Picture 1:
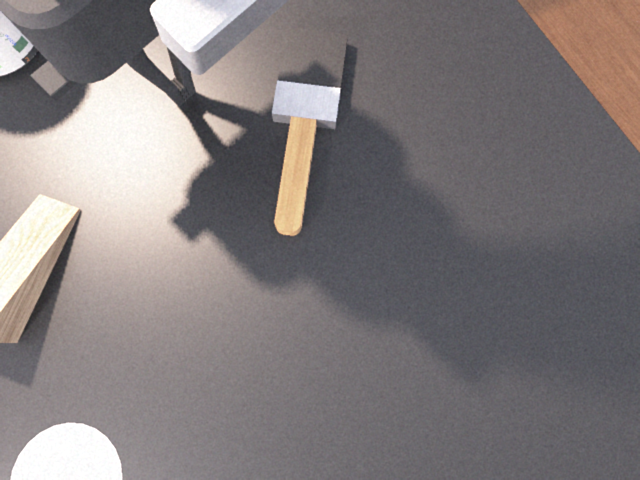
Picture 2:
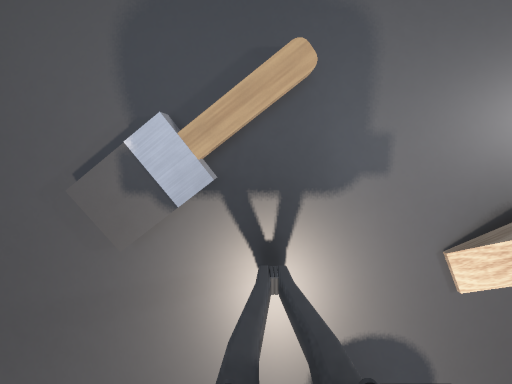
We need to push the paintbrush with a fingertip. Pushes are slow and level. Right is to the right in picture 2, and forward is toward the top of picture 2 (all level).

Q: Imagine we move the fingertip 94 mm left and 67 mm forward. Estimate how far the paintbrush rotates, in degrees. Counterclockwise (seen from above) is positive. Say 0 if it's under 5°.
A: -32

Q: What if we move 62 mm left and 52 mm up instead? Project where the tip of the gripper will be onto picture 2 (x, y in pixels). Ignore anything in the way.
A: (133, 333)

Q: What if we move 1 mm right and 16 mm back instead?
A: (274, 296)
